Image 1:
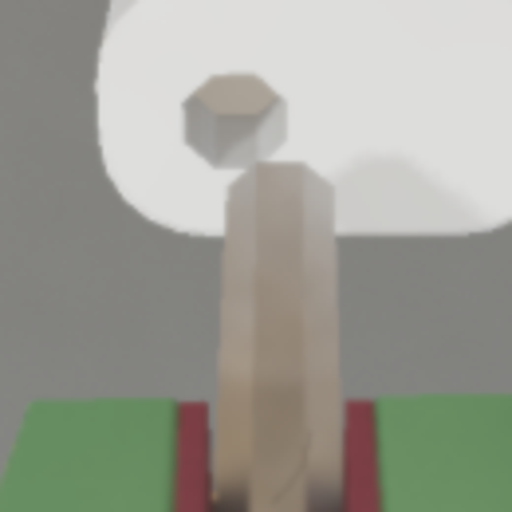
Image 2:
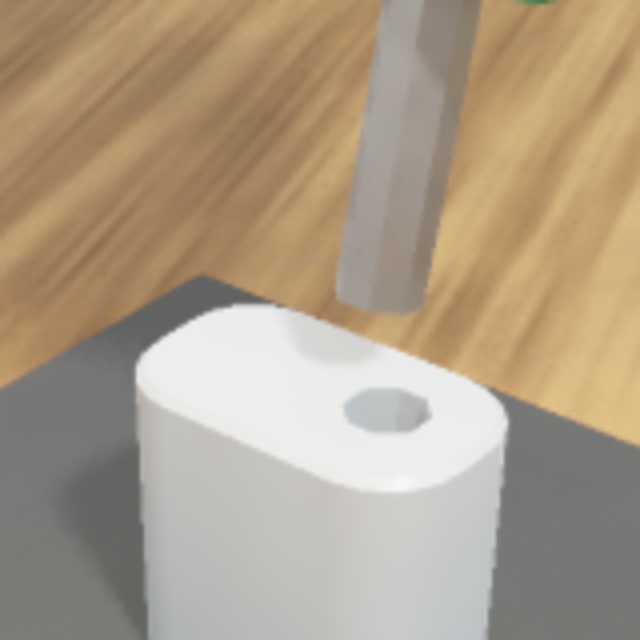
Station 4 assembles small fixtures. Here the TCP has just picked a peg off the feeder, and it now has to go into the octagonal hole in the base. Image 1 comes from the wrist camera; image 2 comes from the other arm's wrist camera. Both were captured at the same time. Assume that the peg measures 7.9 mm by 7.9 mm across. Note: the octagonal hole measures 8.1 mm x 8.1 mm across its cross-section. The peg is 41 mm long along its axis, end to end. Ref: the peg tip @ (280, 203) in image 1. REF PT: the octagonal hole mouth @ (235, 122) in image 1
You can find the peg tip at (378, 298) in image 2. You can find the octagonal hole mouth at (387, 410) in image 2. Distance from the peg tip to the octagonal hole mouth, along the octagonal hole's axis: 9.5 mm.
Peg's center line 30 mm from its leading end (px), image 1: (278, 500)
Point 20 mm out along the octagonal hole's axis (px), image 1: (231, 238)
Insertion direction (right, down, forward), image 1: [0.00, -0.60, 0.80]
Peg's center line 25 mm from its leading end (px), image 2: (429, 16)
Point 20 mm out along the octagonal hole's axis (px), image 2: (397, 211)
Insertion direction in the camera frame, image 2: [0.02, 0.74, 0.67]
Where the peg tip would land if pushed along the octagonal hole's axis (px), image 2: (374, 387)
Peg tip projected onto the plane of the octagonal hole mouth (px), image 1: (279, 151)

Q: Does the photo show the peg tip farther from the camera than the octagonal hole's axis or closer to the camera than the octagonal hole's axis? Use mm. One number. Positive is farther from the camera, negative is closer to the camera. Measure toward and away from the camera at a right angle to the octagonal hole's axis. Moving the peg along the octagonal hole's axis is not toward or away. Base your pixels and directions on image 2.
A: +4.0

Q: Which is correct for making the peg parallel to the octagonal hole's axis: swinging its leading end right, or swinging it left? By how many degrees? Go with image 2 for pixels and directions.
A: Right, 7.4 degrees

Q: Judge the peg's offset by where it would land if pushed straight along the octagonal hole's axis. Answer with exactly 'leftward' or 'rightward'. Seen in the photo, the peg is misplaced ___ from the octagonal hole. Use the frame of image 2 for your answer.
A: leftward

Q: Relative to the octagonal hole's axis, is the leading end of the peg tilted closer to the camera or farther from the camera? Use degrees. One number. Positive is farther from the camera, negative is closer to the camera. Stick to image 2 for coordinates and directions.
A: -9.3
